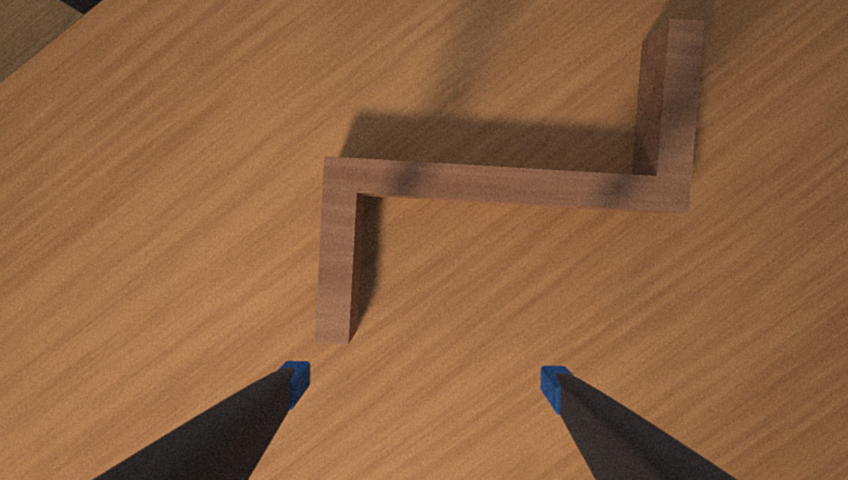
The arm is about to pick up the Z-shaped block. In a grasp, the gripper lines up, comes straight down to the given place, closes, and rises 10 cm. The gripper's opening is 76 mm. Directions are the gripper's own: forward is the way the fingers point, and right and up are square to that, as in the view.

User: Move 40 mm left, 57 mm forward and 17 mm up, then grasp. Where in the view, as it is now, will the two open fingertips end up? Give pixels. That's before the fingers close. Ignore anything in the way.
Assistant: [252, 294] and [421, 297]

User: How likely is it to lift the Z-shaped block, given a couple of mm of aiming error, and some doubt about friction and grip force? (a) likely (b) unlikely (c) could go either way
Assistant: b

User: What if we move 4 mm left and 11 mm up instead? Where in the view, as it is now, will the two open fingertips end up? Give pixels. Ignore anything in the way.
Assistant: [297, 342] and [527, 346]

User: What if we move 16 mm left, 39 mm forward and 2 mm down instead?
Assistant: [295, 347] and [478, 350]
